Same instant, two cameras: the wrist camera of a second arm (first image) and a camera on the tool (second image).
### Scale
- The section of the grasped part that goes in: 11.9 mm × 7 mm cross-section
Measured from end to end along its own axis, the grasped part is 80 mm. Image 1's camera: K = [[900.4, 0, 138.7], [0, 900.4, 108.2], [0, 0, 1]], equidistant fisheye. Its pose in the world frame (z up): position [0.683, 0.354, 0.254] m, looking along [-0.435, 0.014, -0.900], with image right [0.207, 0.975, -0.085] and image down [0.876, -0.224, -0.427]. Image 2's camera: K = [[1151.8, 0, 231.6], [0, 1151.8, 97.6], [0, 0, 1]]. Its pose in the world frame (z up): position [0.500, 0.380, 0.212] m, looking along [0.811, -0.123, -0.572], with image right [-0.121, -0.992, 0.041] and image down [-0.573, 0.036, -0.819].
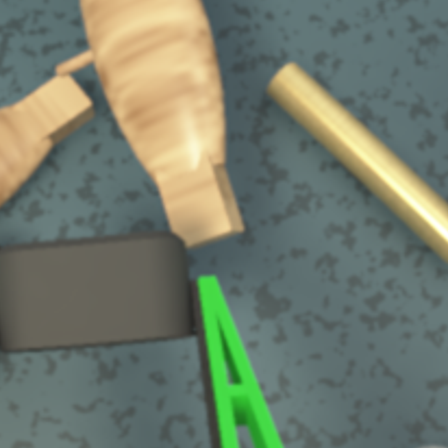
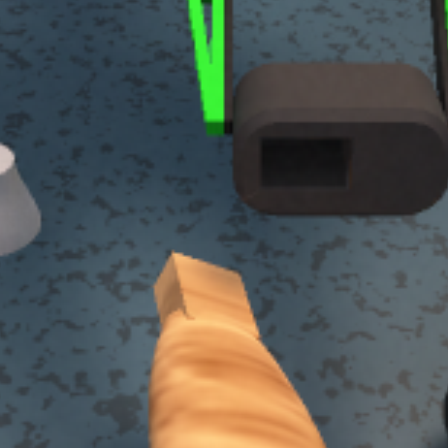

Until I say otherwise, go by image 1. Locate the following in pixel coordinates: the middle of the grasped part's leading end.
[211, 240]
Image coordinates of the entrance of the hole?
[122, 240]
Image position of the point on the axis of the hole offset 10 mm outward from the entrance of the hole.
[117, 184]
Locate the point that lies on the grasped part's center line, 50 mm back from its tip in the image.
[141, 15]
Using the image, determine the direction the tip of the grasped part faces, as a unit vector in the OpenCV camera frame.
[0.27, 0.92, -0.30]
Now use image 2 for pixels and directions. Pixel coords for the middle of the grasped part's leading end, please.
[195, 278]
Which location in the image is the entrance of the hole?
[305, 164]
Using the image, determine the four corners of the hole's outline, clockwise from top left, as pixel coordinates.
[260, 138], [351, 138], [348, 188], [260, 188]
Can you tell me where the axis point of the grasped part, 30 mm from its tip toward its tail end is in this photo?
[230, 407]
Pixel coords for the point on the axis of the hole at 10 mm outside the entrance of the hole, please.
[309, 198]
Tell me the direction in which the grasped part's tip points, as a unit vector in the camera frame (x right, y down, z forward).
[-0.18, -0.44, 0.88]
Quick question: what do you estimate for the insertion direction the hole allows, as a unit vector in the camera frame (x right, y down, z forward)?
[0.00, -0.44, 0.90]
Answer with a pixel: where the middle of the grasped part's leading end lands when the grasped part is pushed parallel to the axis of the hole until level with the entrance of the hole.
[196, 273]
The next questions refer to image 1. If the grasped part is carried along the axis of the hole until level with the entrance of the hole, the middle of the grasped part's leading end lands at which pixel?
[212, 247]
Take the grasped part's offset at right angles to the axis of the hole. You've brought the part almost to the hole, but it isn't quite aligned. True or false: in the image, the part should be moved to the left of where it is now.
True
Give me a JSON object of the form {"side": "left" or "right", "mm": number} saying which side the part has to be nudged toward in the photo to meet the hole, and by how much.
{"side": "left", "mm": 16.4}
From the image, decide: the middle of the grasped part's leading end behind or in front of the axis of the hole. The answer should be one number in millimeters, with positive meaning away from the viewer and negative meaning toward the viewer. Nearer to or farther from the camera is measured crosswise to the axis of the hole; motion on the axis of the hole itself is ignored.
+20.3
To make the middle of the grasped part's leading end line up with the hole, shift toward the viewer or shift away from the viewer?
Toward
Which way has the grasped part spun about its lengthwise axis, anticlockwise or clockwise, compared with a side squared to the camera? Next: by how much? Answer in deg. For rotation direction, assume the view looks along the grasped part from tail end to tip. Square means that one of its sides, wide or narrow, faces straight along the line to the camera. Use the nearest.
Clockwise, 22 degrees
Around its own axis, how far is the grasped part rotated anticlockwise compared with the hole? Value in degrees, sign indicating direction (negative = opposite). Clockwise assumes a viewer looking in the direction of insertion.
-27
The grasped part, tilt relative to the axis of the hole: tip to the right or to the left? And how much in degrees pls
Right, 11 degrees
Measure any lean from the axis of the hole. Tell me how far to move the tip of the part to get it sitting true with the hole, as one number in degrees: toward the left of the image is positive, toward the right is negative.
11°
